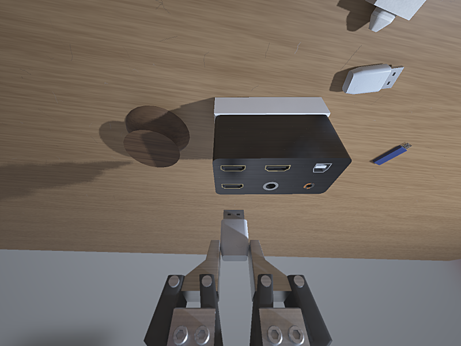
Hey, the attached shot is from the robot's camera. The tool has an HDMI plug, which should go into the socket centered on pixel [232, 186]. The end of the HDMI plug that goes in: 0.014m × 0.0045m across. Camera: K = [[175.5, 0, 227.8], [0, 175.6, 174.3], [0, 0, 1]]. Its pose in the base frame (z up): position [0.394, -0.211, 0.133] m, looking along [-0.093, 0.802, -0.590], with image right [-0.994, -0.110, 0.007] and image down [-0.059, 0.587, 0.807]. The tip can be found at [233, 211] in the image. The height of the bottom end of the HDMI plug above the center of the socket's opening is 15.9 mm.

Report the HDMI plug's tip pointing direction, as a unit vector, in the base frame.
[-0.03, 0.22, -0.97]

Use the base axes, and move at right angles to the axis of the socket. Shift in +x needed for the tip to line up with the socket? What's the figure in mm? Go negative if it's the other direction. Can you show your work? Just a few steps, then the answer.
Move right ≈ -0.4 mm, along [-0.99, -0.14, 0.00]
Move away from the camera ≈ -7.7 mm, along [-0.14, 0.99, 0.00]
x: -0.4 × -0.99 + -7.7 × -0.14 = 1.5 mm
Answer: 1.5

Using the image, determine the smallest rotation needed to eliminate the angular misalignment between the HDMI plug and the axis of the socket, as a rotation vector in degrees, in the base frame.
[-13, -2, 0]

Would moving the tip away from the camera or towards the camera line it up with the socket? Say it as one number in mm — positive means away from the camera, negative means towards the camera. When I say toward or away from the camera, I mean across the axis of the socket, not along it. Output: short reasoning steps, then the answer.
Tip at [233, 211], socket at [232, 186]
Gap along the axis ≈ 15.9 mm
Pushed straight in, it lands at [233, 191]
Its miss has a component of 5.5 px away from the camera
Scale that way ≈ 0.71 px/mm
Offset = 5.5 / 0.71 = 7.7 mm
Answer: -7.7

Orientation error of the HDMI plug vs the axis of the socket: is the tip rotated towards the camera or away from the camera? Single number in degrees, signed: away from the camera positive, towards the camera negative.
13

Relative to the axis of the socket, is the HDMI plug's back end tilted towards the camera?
yes

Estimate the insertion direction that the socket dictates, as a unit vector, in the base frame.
[0.00, 0.00, -1.00]

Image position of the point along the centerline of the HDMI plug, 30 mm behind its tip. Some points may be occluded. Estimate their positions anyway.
[234, 254]

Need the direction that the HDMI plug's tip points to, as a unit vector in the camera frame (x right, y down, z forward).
[0.00, -0.65, 0.76]
